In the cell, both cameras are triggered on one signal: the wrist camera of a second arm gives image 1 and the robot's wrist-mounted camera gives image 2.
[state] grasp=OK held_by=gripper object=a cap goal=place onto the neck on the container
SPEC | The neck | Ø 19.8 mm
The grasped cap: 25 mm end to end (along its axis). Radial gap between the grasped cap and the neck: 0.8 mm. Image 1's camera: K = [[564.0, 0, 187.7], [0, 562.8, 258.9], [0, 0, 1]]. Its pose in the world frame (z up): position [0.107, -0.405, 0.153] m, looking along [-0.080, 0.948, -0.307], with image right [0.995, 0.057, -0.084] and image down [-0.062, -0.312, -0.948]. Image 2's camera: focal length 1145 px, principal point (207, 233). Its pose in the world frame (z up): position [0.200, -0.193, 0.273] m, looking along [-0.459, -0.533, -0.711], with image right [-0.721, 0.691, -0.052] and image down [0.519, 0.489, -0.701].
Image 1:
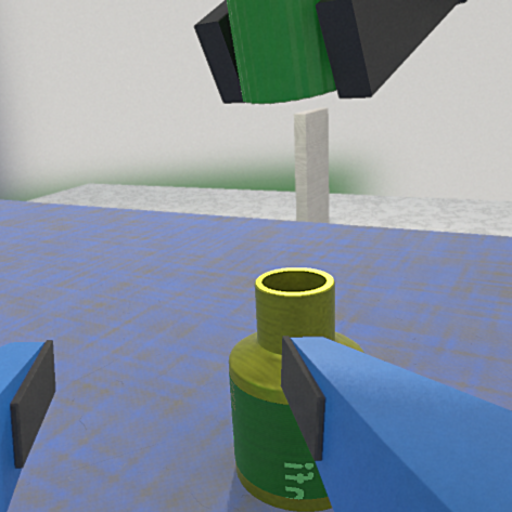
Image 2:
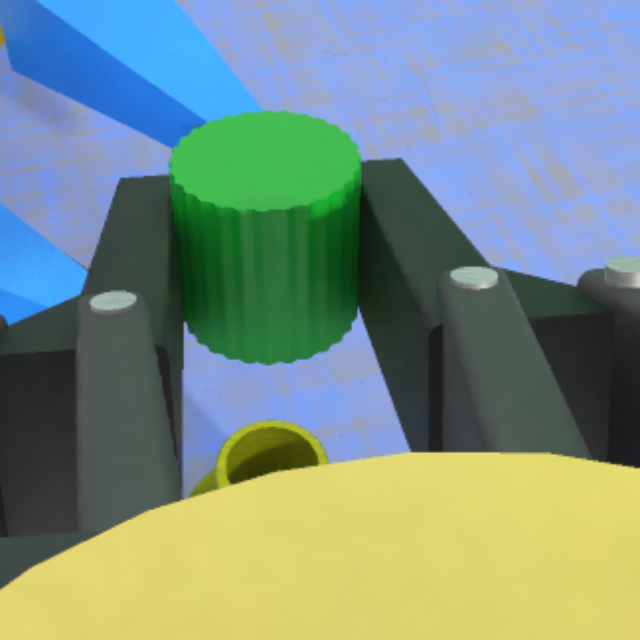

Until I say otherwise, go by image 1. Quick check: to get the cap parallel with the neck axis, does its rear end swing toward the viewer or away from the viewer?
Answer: Away

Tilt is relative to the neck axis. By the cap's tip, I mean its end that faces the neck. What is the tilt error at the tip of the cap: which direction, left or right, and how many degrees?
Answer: Right, 6°

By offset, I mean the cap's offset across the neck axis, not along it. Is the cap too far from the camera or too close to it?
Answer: Too far from the camera, by 2.6 mm.

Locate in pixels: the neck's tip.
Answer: (294, 280)

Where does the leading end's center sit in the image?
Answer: (297, 89)

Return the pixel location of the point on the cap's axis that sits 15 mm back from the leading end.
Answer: (288, 20)

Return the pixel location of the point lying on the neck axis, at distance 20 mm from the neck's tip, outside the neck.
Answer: (291, 202)

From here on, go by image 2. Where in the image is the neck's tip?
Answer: (272, 465)

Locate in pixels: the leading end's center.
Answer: (269, 306)

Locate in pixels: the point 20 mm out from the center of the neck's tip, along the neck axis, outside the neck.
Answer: (270, 396)

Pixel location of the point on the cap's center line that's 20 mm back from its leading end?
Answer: (265, 189)

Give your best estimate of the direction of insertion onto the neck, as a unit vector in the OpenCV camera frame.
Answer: [0.05, 0.70, 0.71]

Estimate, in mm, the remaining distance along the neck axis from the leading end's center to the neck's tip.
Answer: 45.9 mm

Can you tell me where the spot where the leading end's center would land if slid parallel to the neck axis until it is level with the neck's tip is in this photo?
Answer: (273, 481)

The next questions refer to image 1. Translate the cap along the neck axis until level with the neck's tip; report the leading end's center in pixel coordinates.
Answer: (301, 277)

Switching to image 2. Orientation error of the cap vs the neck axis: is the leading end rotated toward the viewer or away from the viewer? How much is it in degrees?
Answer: Toward, 10°
